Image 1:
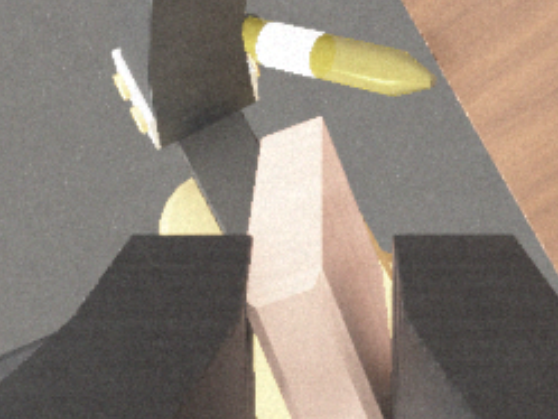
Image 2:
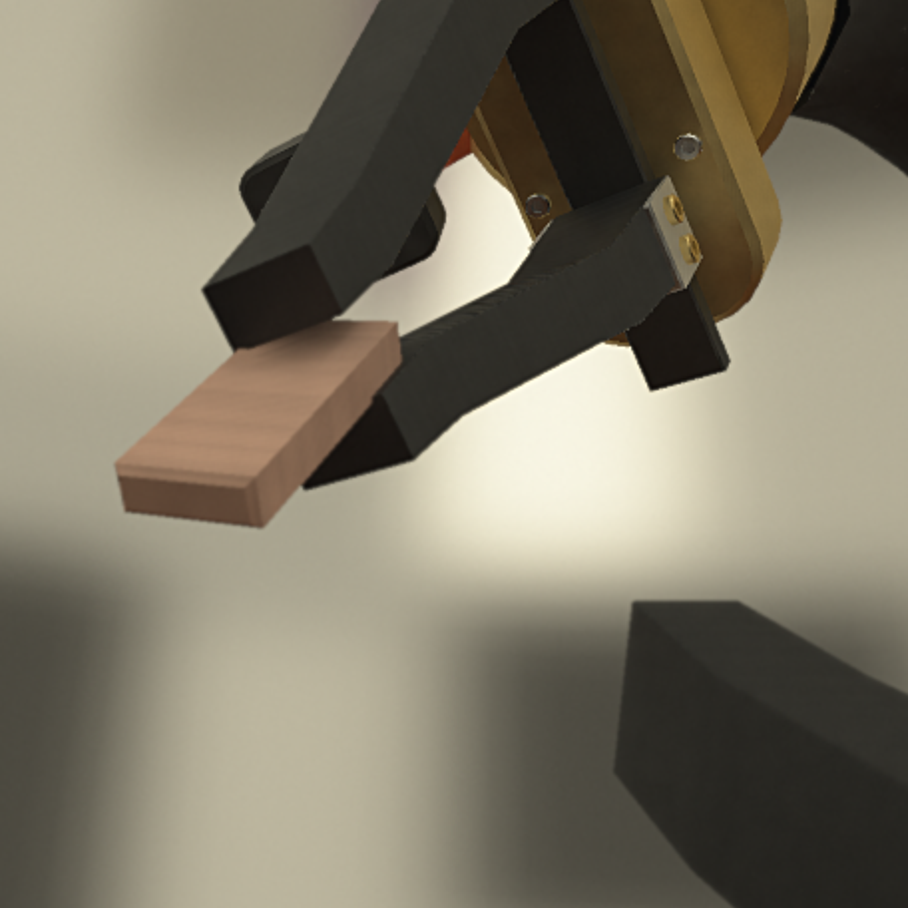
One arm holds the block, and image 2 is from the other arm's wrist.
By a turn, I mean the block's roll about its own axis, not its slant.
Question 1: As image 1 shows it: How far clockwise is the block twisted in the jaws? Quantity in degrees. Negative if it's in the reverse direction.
-20.9
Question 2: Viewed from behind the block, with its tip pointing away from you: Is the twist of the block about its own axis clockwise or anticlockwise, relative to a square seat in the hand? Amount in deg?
anticlockwise, 20.9°
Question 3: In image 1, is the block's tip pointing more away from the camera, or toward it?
away
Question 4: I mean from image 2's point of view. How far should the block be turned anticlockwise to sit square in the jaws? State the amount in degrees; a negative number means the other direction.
20.9
